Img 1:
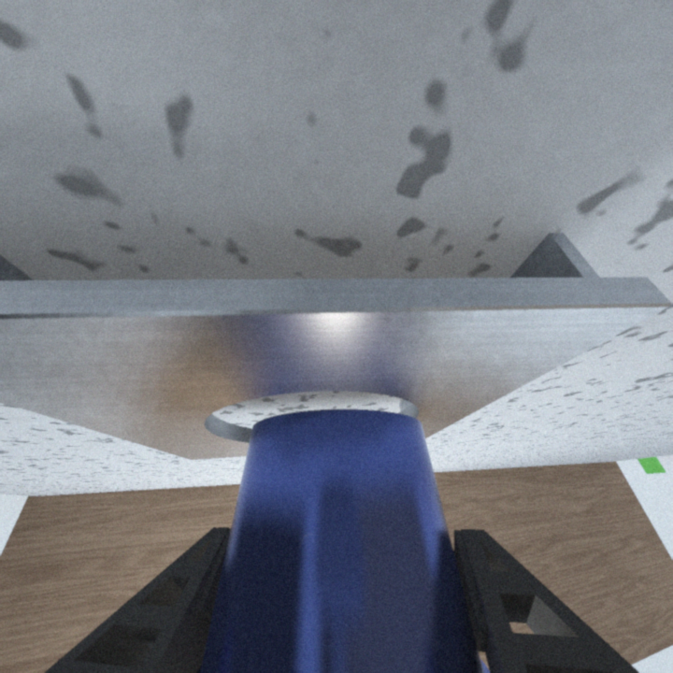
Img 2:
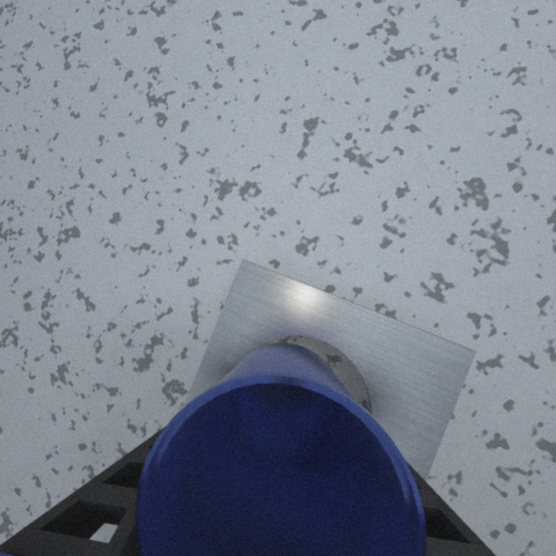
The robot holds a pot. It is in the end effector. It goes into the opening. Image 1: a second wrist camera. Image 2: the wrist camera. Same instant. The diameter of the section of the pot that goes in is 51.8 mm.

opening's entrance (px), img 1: (315, 426)
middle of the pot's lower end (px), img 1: (337, 430)
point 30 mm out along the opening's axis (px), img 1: (319, 547)
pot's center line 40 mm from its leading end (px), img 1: (340, 605)
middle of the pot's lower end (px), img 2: (283, 401)
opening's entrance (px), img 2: (297, 407)
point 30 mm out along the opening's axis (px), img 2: (294, 459)
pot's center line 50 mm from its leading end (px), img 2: (273, 521)
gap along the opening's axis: 2 mm
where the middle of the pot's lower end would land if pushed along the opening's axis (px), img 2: (284, 399)
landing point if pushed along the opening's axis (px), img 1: (336, 425)

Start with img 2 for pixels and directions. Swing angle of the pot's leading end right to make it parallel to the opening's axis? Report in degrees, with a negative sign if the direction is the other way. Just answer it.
3

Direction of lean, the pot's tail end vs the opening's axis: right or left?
right

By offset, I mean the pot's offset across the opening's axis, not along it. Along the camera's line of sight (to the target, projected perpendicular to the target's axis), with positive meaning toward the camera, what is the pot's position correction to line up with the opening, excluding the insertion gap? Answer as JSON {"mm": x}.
{"mm": -2}

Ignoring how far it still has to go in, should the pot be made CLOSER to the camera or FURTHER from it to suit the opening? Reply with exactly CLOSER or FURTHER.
FURTHER

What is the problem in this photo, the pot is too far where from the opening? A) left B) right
A

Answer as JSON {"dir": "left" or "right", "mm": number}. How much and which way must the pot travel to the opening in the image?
{"dir": "right", "mm": 6}
